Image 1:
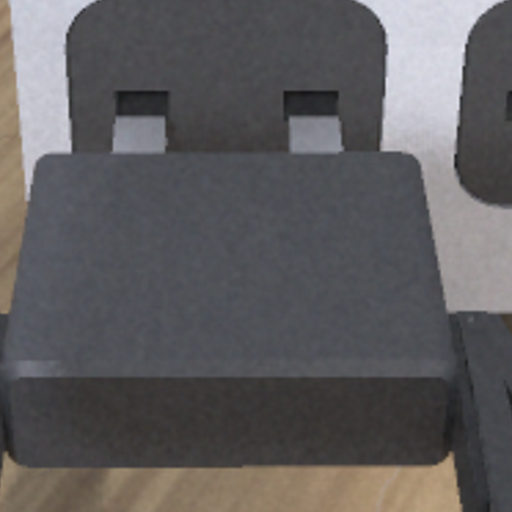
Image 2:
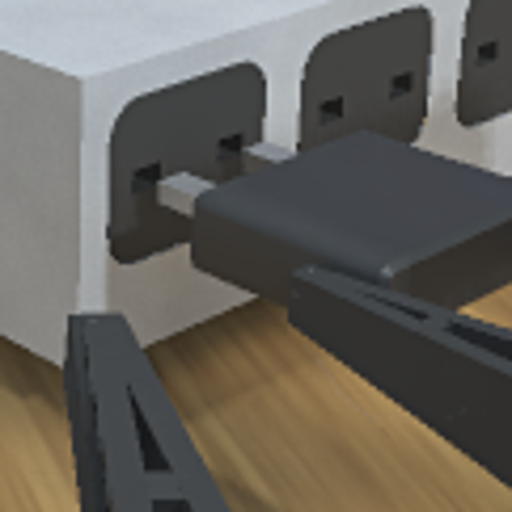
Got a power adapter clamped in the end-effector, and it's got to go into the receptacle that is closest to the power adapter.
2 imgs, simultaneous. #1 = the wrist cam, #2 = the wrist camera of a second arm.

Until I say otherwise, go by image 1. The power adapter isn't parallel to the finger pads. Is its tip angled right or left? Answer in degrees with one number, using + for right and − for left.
-0.2
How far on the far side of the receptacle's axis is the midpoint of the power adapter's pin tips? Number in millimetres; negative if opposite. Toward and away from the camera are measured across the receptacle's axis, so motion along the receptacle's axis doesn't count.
-0.1
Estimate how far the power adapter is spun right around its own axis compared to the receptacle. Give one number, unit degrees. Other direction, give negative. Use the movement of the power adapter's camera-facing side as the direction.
0.0
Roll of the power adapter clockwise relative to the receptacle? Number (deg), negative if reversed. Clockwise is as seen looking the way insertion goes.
0.0
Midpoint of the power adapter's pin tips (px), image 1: (227, 127)
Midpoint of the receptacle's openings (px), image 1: (226, 106)
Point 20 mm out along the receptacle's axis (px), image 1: (226, 194)
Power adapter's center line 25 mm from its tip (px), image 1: (227, 245)
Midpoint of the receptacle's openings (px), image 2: (188, 162)
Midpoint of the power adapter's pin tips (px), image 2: (211, 170)
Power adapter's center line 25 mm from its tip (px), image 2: (322, 212)
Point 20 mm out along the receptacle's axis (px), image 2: (274, 195)
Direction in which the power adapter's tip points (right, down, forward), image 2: [-0.61, -0.28, 0.74]
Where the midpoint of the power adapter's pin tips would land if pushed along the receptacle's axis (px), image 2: (189, 162)
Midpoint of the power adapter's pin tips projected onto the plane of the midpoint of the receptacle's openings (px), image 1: (227, 105)
